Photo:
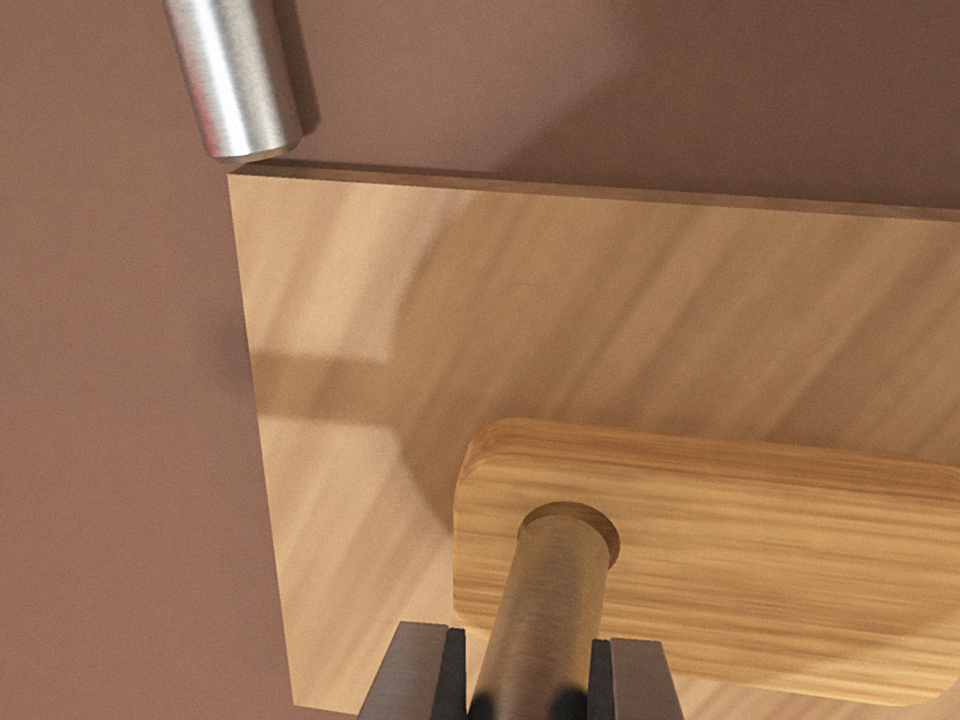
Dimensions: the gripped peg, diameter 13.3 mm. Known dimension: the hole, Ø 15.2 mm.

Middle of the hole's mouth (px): (568,543)
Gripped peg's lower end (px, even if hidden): (564,546)
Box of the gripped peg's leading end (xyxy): [527, 517, 601, 575]
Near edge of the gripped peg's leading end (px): (567,517)
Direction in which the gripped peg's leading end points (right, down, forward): [0.23, -0.45, 0.87]
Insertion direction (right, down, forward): [0.16, -0.45, 0.88]
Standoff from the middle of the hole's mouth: 1.6 mm
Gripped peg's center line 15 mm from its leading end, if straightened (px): (556,623)
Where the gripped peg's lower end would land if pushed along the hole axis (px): (564,539)

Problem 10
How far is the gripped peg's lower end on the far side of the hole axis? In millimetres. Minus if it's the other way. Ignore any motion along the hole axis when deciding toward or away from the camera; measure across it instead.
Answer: -0.5

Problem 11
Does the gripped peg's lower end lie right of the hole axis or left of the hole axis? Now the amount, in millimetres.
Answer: 0.5 mm left

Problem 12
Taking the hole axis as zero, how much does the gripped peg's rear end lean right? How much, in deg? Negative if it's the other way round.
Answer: -4
